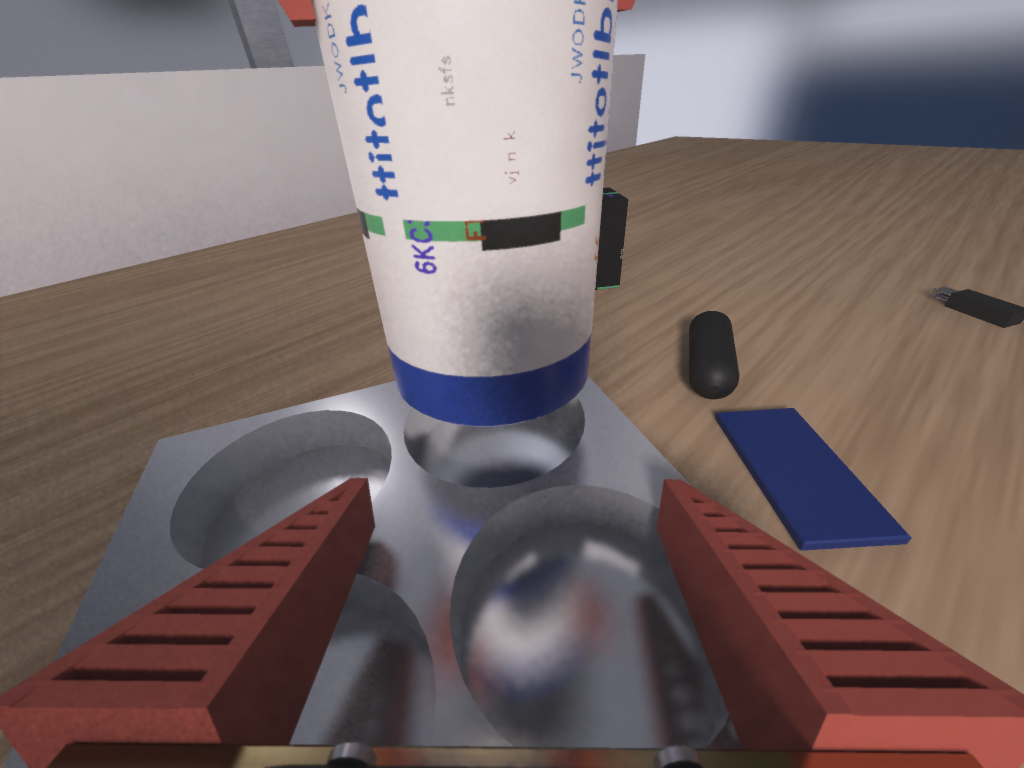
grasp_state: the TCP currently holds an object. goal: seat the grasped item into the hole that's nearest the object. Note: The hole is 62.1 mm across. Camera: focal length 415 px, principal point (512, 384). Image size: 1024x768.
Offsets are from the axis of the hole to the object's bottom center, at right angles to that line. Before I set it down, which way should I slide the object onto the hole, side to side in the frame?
Left
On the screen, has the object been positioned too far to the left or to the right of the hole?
It has been positioned too far to the right.
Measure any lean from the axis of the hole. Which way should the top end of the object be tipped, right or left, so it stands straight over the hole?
It should be tipped left.
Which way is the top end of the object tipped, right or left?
It's tipped right.
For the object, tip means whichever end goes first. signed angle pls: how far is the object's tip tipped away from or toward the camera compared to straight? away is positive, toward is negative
-3°
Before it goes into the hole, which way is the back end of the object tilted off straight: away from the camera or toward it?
The back end is tilted 3° away from the camera.
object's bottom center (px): (493, 371)
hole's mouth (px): (494, 416)
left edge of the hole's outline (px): (404, 426)
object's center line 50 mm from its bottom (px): (481, 204)
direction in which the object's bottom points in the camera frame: [0.03, 0.83, 0.55]
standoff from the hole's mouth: 18 mm
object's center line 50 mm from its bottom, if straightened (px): (476, 206)
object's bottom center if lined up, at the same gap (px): (489, 372)
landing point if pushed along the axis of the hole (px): (497, 414)
